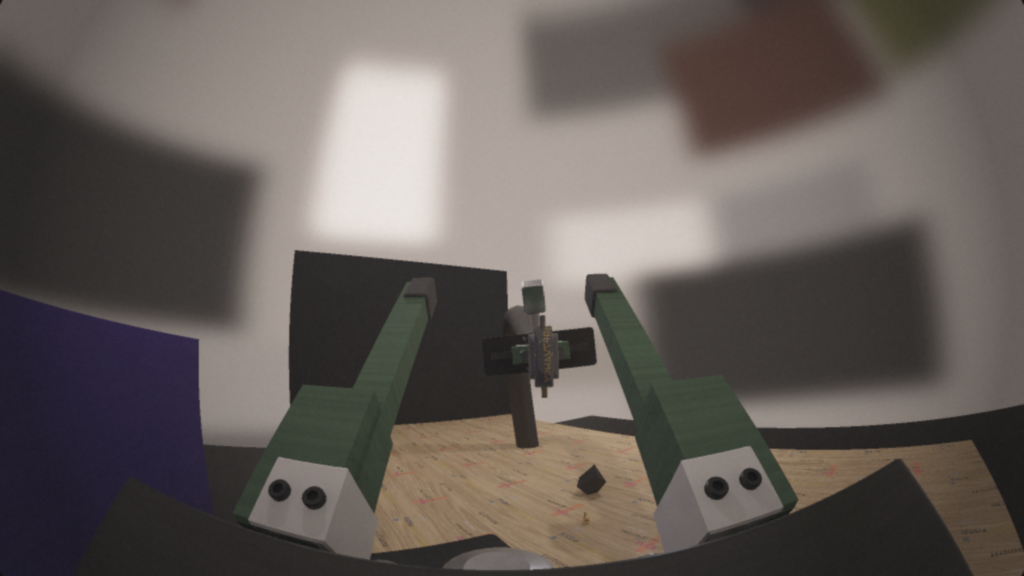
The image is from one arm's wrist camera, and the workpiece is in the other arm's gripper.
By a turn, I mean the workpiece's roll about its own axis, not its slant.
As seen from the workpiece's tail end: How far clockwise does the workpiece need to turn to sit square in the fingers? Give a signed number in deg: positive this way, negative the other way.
4
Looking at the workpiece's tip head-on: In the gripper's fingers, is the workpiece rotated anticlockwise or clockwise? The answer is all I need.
clockwise
